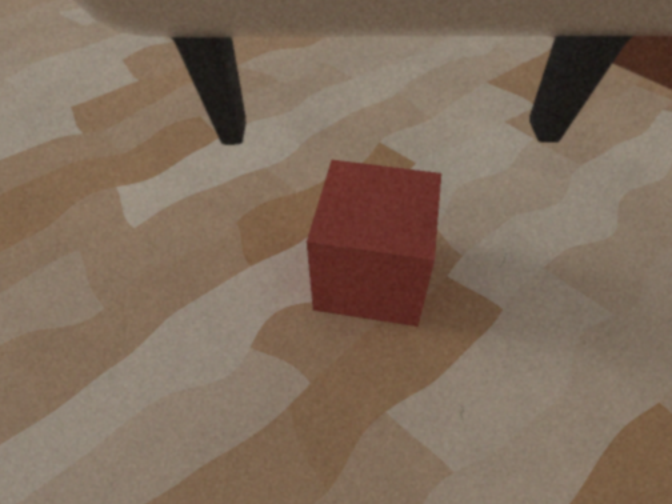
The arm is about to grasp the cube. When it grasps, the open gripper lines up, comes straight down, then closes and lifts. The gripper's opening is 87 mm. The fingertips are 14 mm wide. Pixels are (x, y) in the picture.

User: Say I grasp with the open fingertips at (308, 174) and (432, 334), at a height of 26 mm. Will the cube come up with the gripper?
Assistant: Yes.
